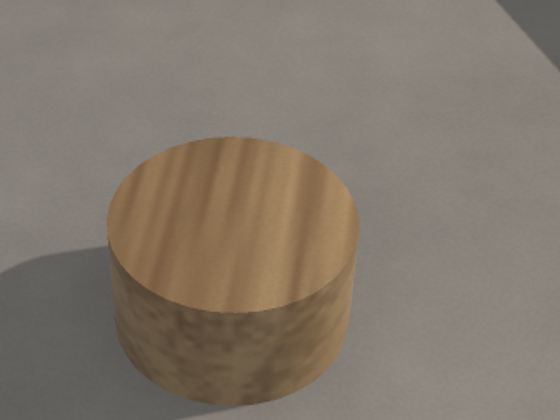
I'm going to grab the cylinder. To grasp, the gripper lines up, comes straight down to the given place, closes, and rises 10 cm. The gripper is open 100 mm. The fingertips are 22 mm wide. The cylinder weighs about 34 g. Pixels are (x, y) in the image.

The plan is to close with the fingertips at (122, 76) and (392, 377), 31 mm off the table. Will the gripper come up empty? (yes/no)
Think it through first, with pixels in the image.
Way in: clear.
Between the pads: nothing. They close 2 mm short of it.
Answer: yes
